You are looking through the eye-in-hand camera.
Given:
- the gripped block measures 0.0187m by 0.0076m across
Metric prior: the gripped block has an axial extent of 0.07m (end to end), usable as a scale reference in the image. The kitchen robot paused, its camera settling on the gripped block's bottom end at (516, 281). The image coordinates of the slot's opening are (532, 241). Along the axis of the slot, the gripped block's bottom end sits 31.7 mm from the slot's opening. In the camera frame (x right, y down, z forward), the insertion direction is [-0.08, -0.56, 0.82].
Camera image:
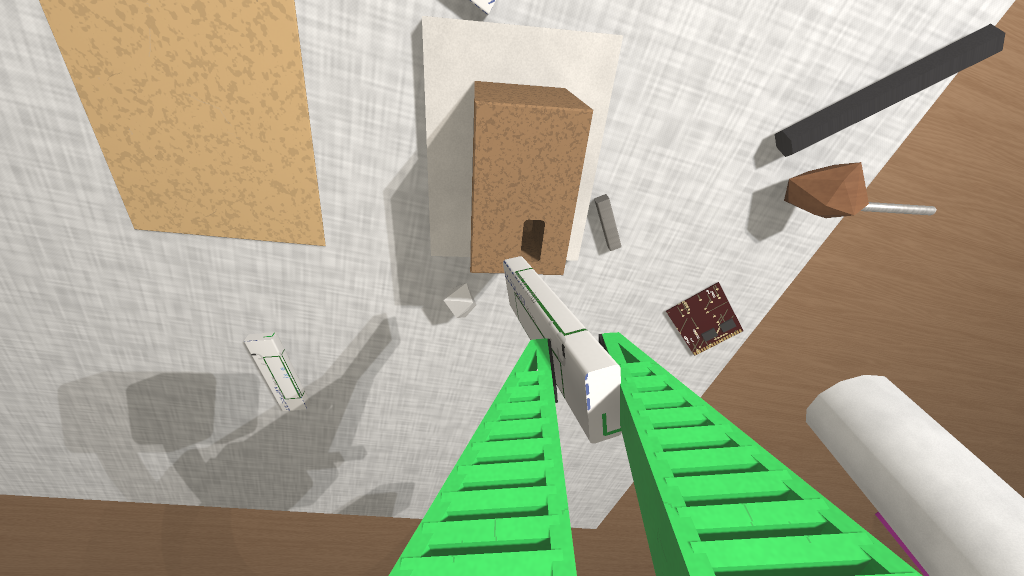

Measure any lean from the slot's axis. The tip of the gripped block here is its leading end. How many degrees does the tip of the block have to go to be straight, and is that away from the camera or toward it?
9.3°, toward the camera
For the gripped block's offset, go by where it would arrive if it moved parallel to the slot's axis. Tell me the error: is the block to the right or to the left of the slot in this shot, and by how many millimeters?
To the left, 9.3 millimeters
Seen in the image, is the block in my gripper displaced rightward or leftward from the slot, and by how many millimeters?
Leftward, 9.3 mm
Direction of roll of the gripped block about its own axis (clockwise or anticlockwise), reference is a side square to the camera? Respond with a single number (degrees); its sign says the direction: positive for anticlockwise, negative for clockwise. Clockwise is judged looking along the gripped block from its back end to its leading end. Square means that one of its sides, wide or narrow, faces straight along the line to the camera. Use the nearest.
-24.5
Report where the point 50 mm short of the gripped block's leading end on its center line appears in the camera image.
(568, 354)
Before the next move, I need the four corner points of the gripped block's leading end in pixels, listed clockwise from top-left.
(502, 260), (523, 255), (529, 302), (510, 307)
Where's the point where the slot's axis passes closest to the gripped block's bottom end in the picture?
(542, 282)
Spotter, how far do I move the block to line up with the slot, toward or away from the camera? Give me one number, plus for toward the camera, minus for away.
-2.4 mm
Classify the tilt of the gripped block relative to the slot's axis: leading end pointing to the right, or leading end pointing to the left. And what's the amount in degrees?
left, 12.0 deg
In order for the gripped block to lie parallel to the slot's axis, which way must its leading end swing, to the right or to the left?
right
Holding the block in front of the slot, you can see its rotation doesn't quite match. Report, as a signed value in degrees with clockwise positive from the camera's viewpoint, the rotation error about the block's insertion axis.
-11.1 degrees
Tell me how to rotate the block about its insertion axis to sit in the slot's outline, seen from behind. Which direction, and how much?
Clockwise, 11.1 degrees
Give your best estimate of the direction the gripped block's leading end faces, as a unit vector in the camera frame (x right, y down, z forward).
[-0.25, -0.37, 0.89]
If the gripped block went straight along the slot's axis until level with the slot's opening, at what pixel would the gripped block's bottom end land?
(509, 241)
